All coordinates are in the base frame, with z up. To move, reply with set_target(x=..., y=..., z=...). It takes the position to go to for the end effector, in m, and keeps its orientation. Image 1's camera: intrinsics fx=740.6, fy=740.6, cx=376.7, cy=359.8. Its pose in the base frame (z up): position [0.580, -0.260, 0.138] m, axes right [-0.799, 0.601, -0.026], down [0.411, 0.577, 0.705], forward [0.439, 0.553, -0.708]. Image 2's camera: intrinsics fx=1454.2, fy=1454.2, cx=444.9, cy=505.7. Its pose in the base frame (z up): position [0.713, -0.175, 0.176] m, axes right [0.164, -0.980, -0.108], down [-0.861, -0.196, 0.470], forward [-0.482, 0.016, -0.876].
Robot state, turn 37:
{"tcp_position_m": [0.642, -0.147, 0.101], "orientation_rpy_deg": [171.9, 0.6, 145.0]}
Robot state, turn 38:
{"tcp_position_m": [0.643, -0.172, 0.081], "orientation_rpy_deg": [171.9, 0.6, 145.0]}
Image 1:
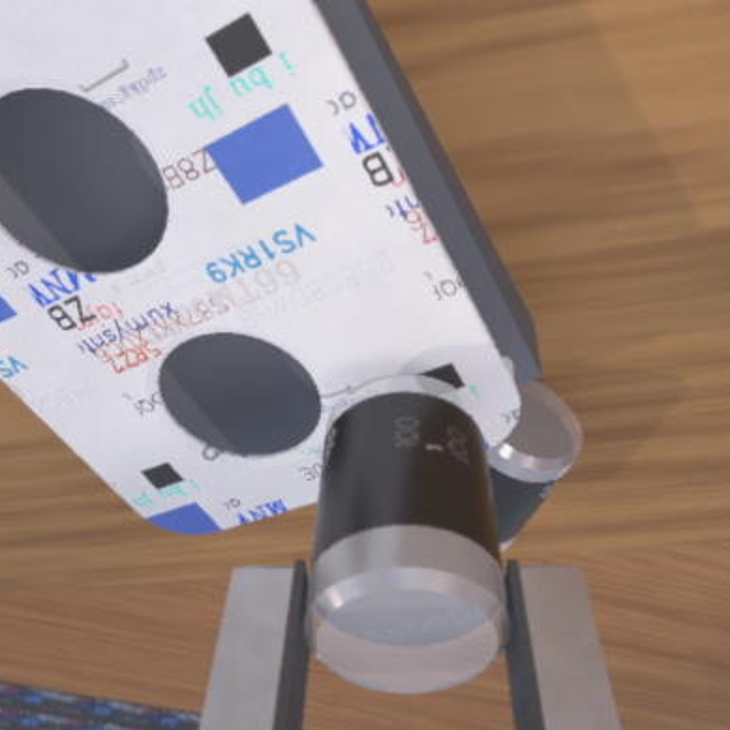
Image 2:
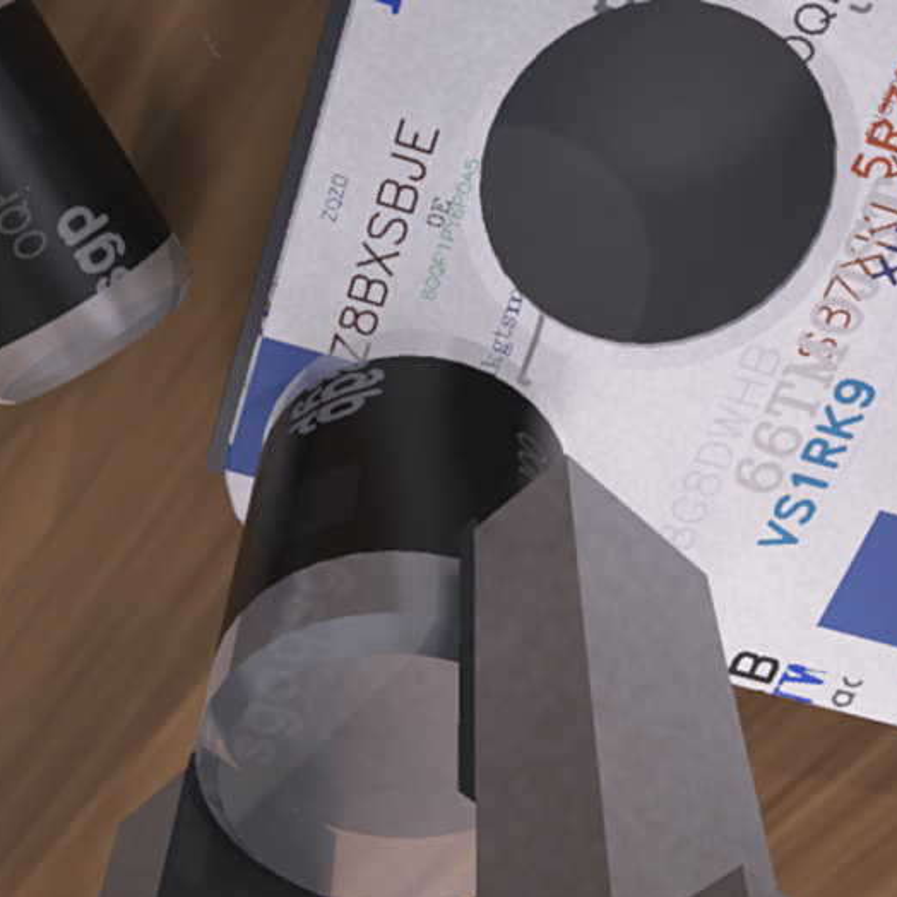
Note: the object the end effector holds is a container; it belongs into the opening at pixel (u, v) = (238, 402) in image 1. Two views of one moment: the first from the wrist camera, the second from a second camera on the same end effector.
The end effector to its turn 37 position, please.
set_target(x=0.642, y=-0.147, z=0.101)
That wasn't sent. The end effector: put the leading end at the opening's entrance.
set_target(x=0.672, y=-0.190, z=0.072)
